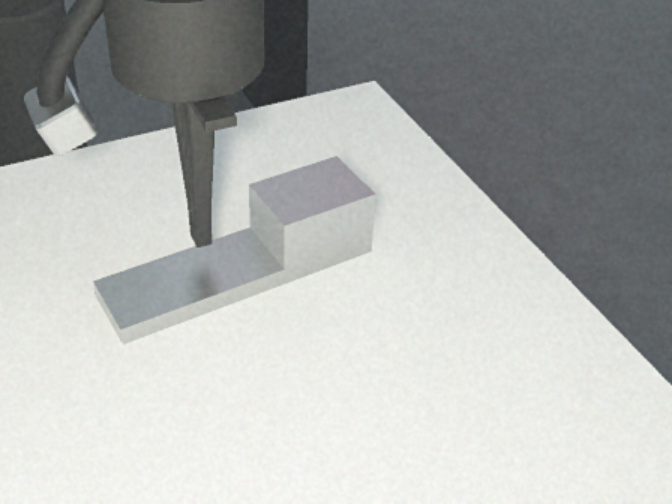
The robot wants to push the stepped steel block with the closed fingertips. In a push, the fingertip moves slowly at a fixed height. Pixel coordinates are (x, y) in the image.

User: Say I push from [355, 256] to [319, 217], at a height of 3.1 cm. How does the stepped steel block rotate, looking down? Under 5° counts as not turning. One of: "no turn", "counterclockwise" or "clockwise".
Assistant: counterclockwise
